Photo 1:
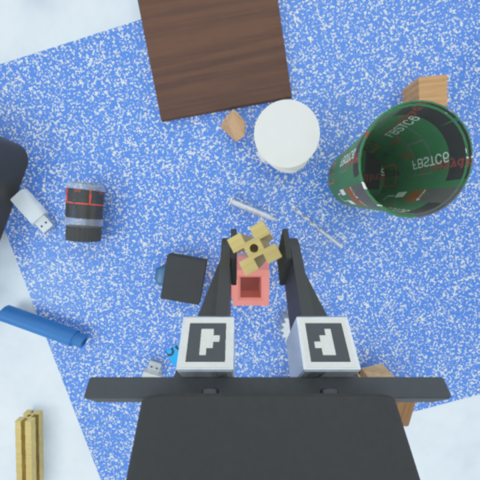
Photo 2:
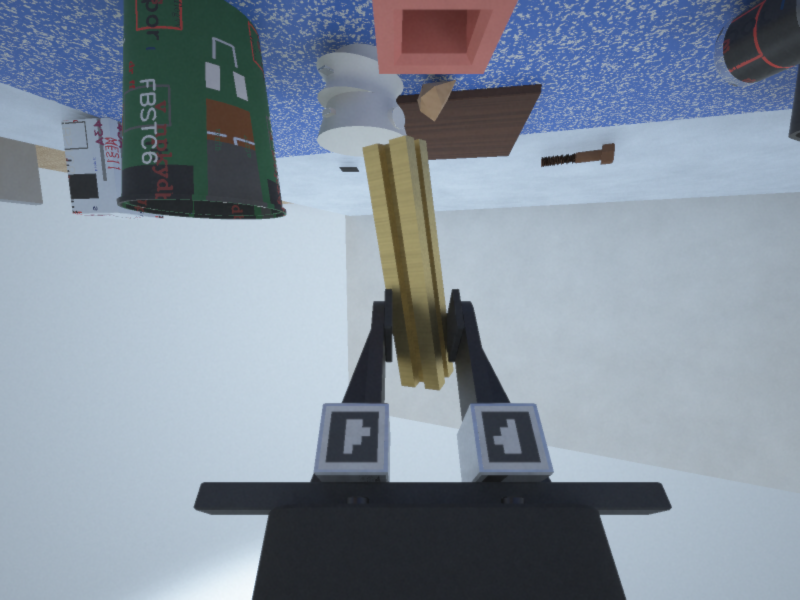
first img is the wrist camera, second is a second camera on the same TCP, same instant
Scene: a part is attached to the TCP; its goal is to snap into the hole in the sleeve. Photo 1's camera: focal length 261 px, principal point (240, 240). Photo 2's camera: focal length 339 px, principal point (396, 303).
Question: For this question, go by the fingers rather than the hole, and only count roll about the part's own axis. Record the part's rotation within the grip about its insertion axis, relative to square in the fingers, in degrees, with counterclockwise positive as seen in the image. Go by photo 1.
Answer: +28°
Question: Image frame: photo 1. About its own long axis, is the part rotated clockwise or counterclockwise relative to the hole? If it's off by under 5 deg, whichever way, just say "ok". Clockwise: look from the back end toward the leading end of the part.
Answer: Counterclockwise
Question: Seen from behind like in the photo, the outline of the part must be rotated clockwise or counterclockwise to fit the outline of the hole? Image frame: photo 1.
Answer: clockwise
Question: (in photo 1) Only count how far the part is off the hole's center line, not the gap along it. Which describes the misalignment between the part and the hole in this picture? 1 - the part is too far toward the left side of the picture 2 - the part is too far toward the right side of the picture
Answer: 2
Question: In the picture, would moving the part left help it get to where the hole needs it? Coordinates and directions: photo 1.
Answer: Yes
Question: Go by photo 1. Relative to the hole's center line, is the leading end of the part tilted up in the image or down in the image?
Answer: Down
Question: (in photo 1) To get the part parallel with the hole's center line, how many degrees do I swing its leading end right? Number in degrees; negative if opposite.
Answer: -9
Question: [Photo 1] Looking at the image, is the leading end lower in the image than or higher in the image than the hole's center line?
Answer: Higher
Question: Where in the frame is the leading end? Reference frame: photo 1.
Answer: (265, 246)
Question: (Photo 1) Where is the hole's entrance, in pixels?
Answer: (250, 288)
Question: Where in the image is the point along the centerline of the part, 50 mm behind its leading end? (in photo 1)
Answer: (260, 247)
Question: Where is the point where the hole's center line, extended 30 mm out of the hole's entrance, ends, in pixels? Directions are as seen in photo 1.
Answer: (253, 301)
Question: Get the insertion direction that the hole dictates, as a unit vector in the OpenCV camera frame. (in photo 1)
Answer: [0.00, -0.10, 0.99]
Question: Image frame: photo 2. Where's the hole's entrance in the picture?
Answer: (437, 41)
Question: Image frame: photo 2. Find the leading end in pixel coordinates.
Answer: (394, 144)
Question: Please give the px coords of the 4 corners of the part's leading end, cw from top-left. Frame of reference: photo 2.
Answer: (362, 147), (405, 135), (425, 140), (386, 151)
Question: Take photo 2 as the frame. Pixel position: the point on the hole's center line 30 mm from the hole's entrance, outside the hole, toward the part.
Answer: (435, 184)
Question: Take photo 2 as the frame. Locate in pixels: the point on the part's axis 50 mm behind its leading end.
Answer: (416, 296)
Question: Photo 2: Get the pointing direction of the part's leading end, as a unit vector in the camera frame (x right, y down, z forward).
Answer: [-0.15, -0.96, -0.25]
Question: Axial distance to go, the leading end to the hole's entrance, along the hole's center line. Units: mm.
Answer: 11.2 mm
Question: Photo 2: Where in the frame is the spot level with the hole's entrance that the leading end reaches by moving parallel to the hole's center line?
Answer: (394, 106)
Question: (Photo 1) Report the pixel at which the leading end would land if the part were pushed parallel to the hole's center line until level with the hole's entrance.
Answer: (264, 244)
